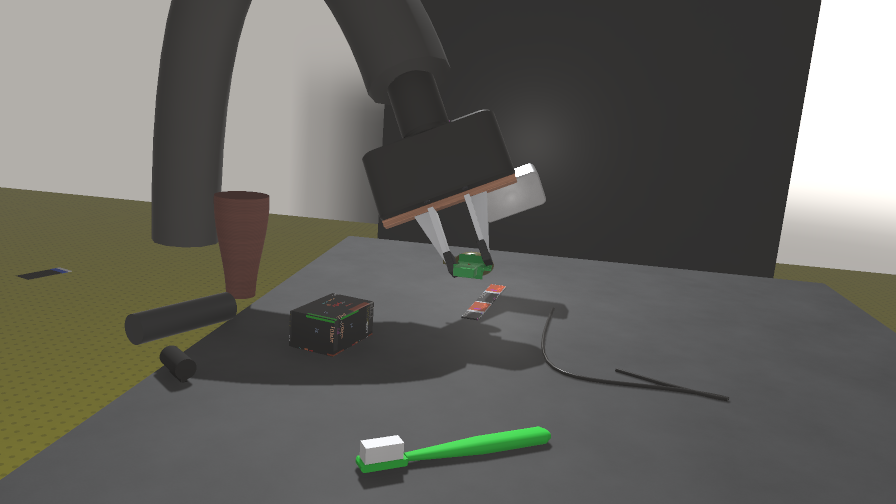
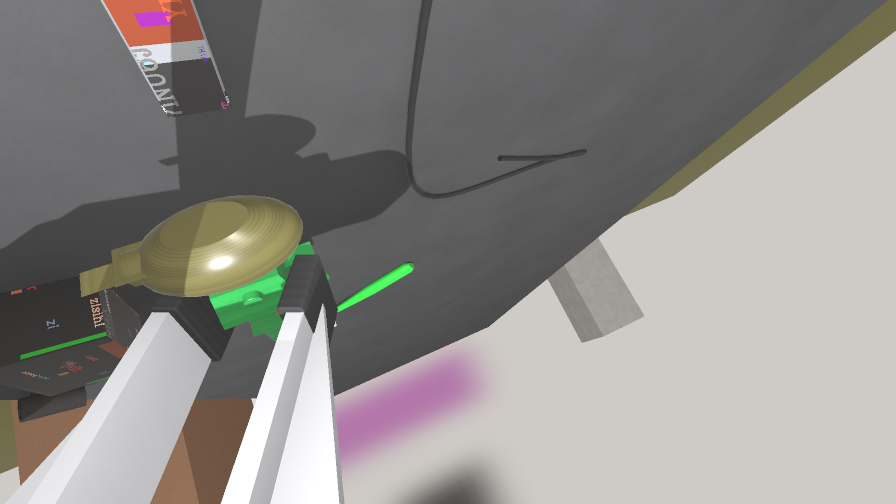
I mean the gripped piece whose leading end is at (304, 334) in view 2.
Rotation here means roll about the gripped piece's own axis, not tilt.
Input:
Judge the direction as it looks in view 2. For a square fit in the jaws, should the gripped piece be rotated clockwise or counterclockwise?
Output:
Clockwise

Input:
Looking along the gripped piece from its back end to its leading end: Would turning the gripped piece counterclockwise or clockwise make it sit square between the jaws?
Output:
Clockwise

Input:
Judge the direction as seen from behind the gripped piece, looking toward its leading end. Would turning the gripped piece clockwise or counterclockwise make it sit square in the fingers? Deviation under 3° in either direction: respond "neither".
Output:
Clockwise
